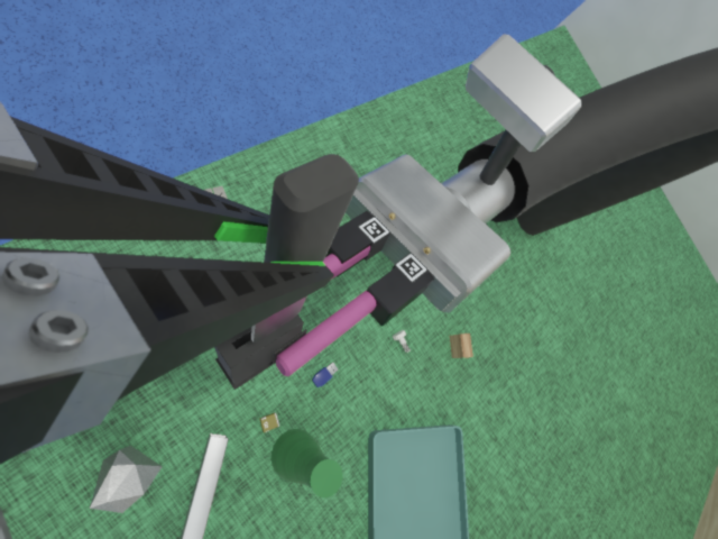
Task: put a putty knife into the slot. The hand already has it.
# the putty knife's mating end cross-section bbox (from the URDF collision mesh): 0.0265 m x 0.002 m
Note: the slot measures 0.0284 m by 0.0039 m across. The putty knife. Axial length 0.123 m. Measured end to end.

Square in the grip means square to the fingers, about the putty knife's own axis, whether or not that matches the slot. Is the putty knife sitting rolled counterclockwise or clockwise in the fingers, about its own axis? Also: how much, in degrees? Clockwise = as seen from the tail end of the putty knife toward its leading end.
0.0°
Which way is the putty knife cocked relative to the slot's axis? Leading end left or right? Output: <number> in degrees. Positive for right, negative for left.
-3.3
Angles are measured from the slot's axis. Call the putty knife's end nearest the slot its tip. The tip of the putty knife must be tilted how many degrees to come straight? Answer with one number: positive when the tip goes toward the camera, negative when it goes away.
+5.3°
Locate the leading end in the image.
(274,329)
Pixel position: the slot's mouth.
(259,330)
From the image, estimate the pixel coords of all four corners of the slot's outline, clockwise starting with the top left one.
(231,342), (281,313), (285,318), (236,349)
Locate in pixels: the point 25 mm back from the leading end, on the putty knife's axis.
(279,314)
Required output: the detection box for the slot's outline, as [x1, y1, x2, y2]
[231, 313, 285, 349]
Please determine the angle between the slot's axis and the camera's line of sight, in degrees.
20.7
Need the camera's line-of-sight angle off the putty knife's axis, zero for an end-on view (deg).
16.0
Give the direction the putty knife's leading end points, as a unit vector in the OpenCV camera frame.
[-0.28, 0.41, 0.87]
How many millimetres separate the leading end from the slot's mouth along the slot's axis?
2.2 mm
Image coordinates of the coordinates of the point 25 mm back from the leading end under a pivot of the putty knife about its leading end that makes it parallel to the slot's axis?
(275,309)
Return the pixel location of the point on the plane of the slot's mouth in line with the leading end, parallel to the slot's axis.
(274,331)
